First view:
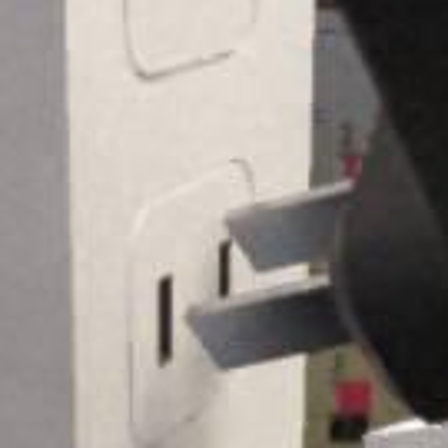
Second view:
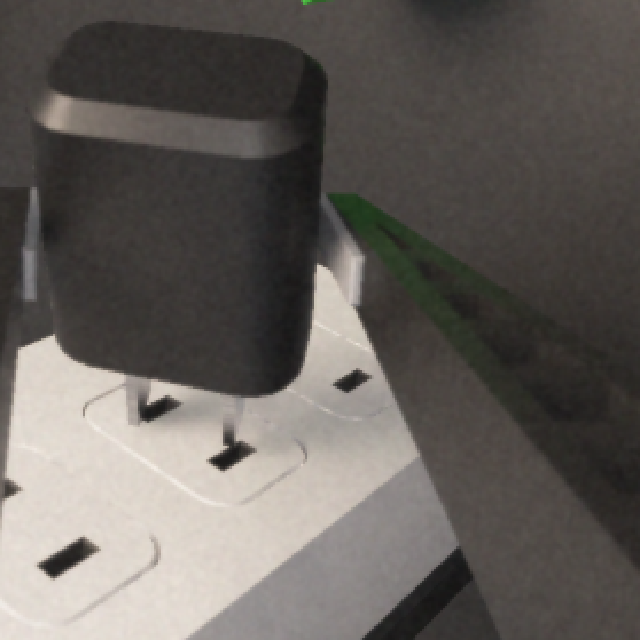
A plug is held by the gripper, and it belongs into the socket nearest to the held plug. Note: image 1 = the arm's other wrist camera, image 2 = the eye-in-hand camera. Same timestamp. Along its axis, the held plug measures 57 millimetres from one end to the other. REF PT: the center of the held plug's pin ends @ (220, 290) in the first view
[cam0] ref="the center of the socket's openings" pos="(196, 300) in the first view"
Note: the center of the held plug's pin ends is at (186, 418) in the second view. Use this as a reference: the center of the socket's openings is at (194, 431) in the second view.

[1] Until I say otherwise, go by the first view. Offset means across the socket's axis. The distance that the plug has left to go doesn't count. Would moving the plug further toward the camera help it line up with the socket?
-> Yes
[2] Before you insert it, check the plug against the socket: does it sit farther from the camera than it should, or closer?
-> Farther
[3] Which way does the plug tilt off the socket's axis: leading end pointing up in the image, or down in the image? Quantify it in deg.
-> Down, 18 degrees
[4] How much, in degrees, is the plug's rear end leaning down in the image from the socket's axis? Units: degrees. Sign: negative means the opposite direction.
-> -18
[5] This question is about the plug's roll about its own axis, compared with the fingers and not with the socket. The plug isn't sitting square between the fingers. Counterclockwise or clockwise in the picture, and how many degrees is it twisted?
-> Clockwise, 18°
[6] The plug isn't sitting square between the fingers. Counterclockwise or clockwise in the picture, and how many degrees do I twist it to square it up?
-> Counterclockwise, 18°
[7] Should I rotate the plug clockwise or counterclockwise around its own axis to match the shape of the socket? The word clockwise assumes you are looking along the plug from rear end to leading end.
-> Clockwise
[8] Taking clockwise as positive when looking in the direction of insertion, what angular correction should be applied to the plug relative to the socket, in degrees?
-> 26°
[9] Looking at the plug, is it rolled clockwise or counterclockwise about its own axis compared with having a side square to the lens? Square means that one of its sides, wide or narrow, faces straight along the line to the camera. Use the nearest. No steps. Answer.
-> Counterclockwise
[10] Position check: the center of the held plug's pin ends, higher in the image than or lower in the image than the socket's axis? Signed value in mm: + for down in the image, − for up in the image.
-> -1.1
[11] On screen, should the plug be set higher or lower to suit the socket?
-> lower
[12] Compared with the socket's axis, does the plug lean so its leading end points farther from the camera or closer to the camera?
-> Farther
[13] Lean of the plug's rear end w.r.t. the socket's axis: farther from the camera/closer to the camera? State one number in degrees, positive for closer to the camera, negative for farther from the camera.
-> 10
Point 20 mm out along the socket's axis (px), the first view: (422, 331)
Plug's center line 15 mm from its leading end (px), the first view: (377, 253)
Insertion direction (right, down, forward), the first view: [-0.98, -0.14, 0.13]
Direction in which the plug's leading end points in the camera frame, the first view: [-0.94, 0.18, 0.30]
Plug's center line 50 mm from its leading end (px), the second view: (177, 117)
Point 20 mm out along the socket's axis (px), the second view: (219, 297)
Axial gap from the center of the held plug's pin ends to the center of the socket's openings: 1.8 mm
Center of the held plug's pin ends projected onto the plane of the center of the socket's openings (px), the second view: (184, 430)
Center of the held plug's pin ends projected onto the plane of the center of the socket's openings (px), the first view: (201, 287)
